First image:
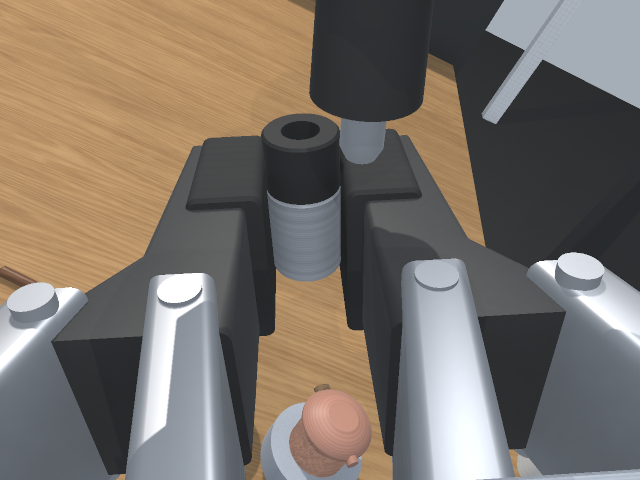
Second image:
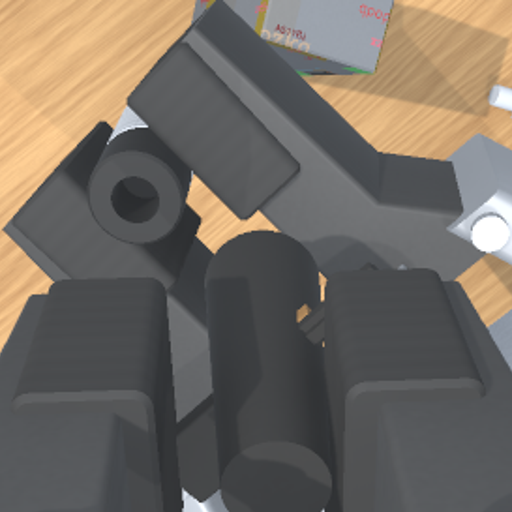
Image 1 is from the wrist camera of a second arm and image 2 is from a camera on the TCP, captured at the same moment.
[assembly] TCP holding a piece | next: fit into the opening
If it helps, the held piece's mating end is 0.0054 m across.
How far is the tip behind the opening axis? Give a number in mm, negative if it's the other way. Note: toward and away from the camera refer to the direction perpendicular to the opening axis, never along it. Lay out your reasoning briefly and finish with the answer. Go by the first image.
The first image: tip at (360, 155), opening at (300, 130)
The second image: tip at (260, 254), opening at (135, 200)
Let g be the gap along the axis, d the offset away from the first image's camera, and s the offset to the right in the first image
s ≈ 8.0 mm
In the first image it looks -3.5 mm out along the axis: 0.88 g + 0.47 d - 0.03 s = -3.5
In the second image it looks 15.9 mm across the axis (right is positive): -0.9 d + 0.43 s = 15.9
Solving: g = 3.7 mm, d = -13.8 mm
So: -13.8

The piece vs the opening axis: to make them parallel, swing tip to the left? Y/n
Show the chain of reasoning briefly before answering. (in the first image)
Tip at (360, 155)
10 mm back along its center line: (367, 80)
If it were straight, that would be at (362, 78)
The difference has a component of 5.0 px to the right
At about 8.89 px/mm, that's 5.0 / 8.89 = 0.6 mm
Its tail end leans asin(0.6 / 10) = 3° that way, so its tip points to the left
So: no
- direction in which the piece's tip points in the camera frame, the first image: [-0.03, 0.75, 0.66]
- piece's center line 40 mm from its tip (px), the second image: (272, 438)
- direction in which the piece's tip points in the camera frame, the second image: [-0.04, -0.55, 0.83]
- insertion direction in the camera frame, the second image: [0.03, -0.56, 0.83]
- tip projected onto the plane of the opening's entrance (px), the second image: (261, 242)
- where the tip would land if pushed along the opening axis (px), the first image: (360, 180)
